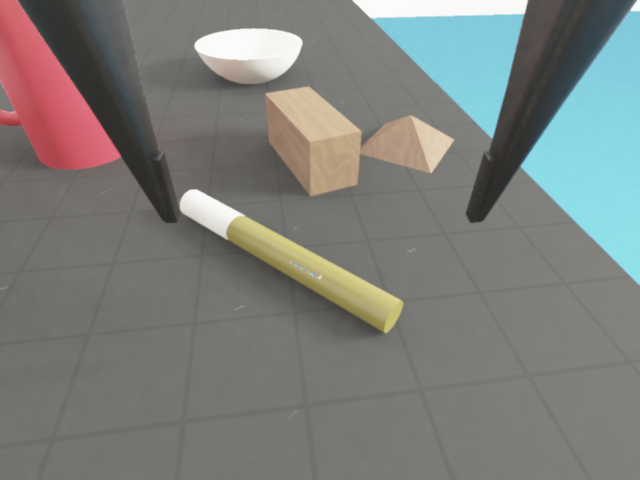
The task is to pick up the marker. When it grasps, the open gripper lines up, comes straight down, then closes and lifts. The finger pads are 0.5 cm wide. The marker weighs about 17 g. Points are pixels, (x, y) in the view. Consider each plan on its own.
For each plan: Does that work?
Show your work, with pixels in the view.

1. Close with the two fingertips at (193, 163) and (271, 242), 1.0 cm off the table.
Way in: a finger hits the marker at (269, 235).
Answer: No.

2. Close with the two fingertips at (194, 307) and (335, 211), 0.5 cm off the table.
Way in: clear.
The fingers overlap it by 1.1 cm from their tips.
Width at the pads: 1.5 cm
Once gripped, the pads press on it head-on.
Weight: about 17 g
Center of mass: (276, 250), 0.2 cm horizontally from the middle of where it's gripped
The pads can hold that.
Answer: Yes.

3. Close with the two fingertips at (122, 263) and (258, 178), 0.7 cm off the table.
Way in: clear.
The fingers overlap it by 0.9 cm from their tips.
Width at the pads: 1.5 cm
Once gripped, the pads press on it head-on.
Weight: about 17 g
Center of mass: (276, 250), 5.7 cm horizontally from the middle of where it's gripped
The pads can hold that.
Answer: Yes.

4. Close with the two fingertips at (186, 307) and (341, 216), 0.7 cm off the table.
Way in: clear.
The fingers overlap it by 1.0 cm from their tips.
Width at the pads: 1.6 cm
Once gripped, the pads press on it about 5° from head-on.
Weight: about 17 g
Center of mass: (276, 250), 0.1 cm horizontally from the middle of where it's gripped
The pads can hold that.
Answer: Yes.

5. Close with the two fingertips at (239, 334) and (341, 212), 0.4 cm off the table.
Way in: clear.
The fingers overlap it by 1.2 cm from their tips.
Width at the pads: 1.6 cm
Once gripped, the pads press on it about 5° from head-on.
Weight: about 17 g
Center of mass: (276, 250), 1.4 cm horizontally from the middle of where it's gripped
The pads can hold that.
Answer: Yes.

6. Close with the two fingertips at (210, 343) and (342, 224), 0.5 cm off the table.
Way in: clear.
The fingers overlap it by 1.1 cm from their tips.
Width at the pads: 1.6 cm
Once gripped, the pads press on it about 5° from head-on.
Weight: about 17 g
Center of mass: (276, 250), 1.4 cm horizontally from the middle of where it's gripped
The pads can hold that.
Answer: Yes.

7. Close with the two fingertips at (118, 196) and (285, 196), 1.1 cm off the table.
Way in: clear.
The fingers overlap it by 0.6 cm from their tips.
They meet a corner or a slope.
That's too steep for friction to hold.
Answer: No.

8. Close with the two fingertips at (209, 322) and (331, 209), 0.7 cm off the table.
Way in: clear.
The fingers overlap it by 0.9 cm from their tips.
Width at the pads: 1.5 cm
Once gripped, the pads press on it about 5° from head-on.
Weight: about 17 g
Center of mass: (276, 250), 0.4 cm horizontally from the middle of where it's gripped
The pads can hold that.
Answer: Yes.
